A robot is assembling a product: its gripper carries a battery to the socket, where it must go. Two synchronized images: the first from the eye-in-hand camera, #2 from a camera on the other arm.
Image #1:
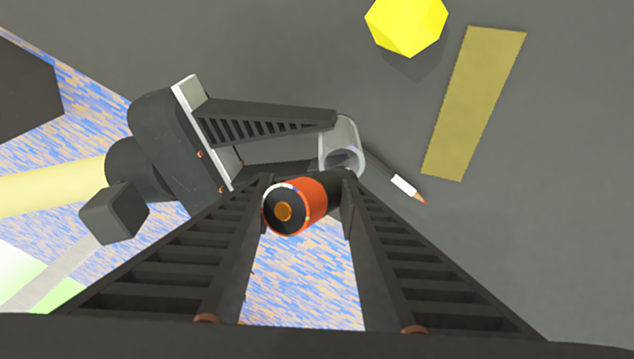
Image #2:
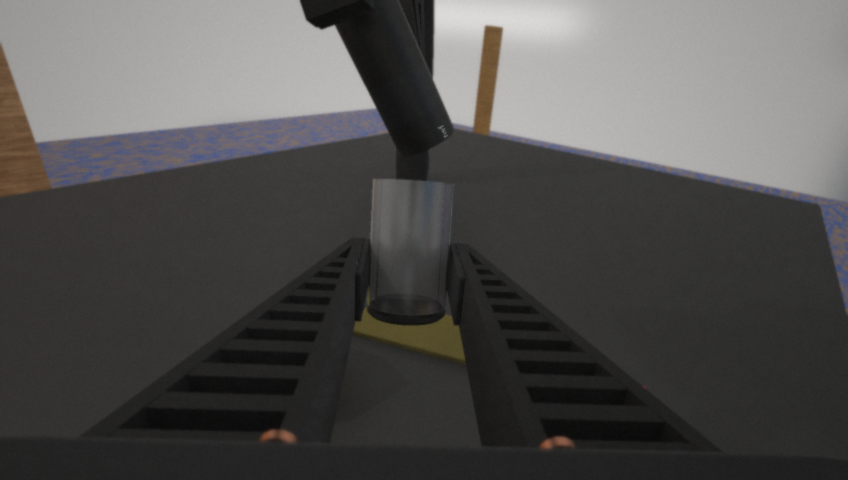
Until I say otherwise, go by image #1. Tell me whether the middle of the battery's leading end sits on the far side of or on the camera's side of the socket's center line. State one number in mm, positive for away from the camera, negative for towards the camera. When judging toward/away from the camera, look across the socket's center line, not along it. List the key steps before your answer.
Image #1: tip at (341, 183), socket at (341, 165)
Image #2: tip at (427, 143), socket at (413, 181)
Let g be the gap along the axis, d the offset away from image #1's camera, and s the offset to the right in image #1
s ≈ -1.4 mm
In image #1 it looks 10.7 mm out along the axis: 0.53 g + 0.85 d + 0.01 s = 10.7
In image #2 it looks 13.4 mm out along the axis: 1.0 g - 0.03 s = 13.4
Solving: g = 13.4 mm, d = 4.3 mm
Answer: 4.3

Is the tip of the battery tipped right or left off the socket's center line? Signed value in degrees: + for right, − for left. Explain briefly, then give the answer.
Tip at (341, 183)
50 mm back along its center line: (306, 200)
If it were straight, that would be at (349, 246)
The difference has a component of 36.4 px left
At about 2.23 px/mm, that's 36.4 / 2.23 = 16.3 mm
Its rear end leans asin(16.3 / 50) = 19° that way, so its tip points right
Answer: 19

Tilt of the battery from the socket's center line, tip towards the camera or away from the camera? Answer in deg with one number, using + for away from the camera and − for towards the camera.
29

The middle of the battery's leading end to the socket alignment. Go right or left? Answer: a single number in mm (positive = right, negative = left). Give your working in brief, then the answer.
Tip at (341, 183), socket at (341, 165)
Gap along the axis ≈ 13.3 mm
Pushed straight in, it lands at (340, 171)
Its miss has a component of 2.2 px left
Scale that way ≈ 1.61 px/mm
Offset = 2.2 / 1.61 = 1.4 mm
Answer: 1.4

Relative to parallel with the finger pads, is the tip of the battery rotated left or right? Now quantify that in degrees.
25 degrees right
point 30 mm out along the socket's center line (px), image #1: (345, 194)
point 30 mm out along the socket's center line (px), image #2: (418, 95)
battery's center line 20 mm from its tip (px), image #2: (402, 88)
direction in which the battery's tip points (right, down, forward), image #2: [0.43, 0.82, 0.37]
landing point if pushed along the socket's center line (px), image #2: (425, 182)

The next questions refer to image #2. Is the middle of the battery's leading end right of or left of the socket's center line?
right

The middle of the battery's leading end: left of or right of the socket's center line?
right

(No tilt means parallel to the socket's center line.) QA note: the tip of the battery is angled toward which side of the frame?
Right

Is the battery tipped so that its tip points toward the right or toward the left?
Its tip points toward the right.
